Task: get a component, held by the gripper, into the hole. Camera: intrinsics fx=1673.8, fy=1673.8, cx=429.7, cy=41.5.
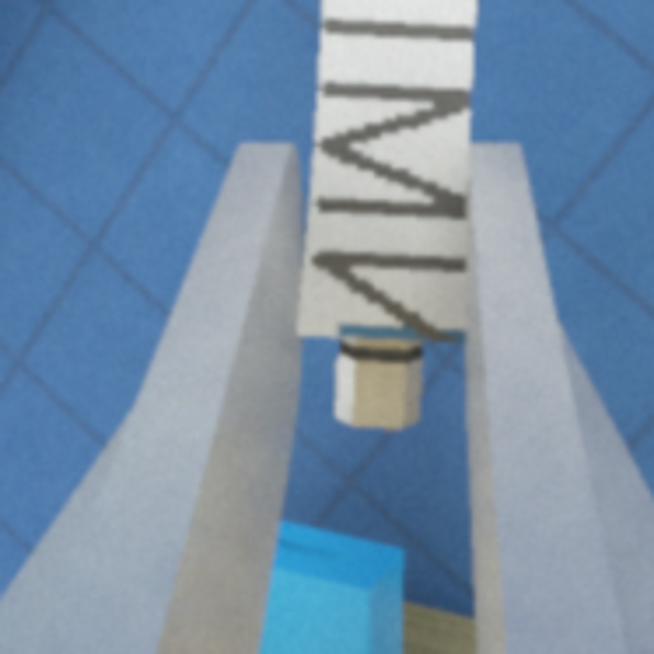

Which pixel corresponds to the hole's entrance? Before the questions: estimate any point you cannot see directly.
(313, 552)
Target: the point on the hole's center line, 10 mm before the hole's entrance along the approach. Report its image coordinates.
(313, 405)
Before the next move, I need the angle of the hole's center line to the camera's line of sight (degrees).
60.5 degrees
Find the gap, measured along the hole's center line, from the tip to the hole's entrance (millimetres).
10.0 mm
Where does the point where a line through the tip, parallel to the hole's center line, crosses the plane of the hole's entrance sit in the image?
(375, 572)
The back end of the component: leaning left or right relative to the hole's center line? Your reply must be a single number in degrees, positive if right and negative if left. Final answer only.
1.9
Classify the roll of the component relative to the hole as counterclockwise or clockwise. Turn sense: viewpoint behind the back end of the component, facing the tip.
counterclockwise
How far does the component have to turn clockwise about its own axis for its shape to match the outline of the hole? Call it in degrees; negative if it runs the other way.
23.1
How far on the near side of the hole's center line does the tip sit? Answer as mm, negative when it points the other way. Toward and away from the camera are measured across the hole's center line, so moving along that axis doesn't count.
2.6
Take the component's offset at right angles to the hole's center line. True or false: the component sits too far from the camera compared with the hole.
False
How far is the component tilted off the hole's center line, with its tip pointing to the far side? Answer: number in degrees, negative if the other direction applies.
9.5
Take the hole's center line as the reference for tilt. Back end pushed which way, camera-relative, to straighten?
Away from the camera.
